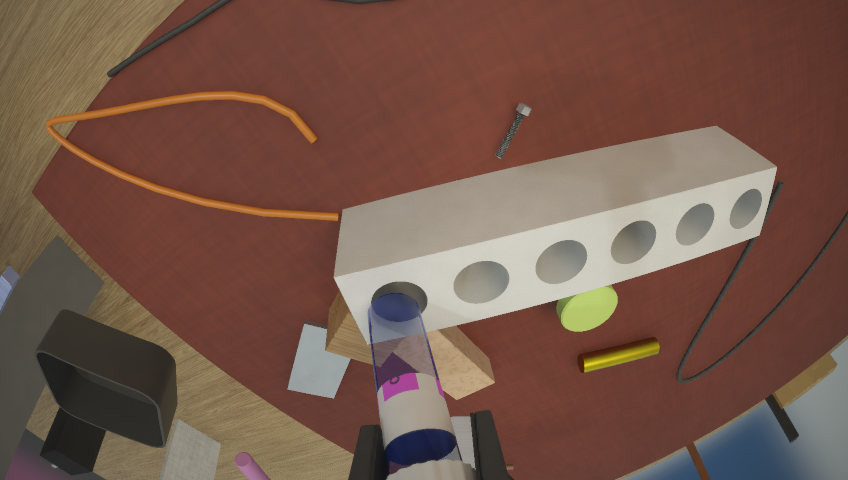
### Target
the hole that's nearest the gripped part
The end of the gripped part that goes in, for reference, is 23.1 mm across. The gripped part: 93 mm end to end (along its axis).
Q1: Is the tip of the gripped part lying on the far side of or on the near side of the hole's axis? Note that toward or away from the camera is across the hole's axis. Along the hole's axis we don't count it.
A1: Far side

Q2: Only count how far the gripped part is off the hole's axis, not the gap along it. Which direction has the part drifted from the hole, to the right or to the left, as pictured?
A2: It has drifted to the left.

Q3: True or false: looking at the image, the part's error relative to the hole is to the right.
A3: False

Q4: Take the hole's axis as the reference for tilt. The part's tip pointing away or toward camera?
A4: away

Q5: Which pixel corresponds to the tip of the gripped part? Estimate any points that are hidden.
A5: (393, 312)

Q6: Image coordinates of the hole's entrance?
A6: (399, 302)

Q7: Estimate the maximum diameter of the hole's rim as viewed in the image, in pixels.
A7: 56

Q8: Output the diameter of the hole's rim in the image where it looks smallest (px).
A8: 40

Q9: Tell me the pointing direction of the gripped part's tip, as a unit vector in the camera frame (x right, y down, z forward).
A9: [-0.18, -0.50, 0.85]

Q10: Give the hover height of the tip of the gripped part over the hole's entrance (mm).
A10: 1.5

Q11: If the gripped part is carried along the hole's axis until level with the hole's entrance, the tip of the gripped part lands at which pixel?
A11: (393, 310)

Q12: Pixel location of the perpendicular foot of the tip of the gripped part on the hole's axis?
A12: (399, 304)
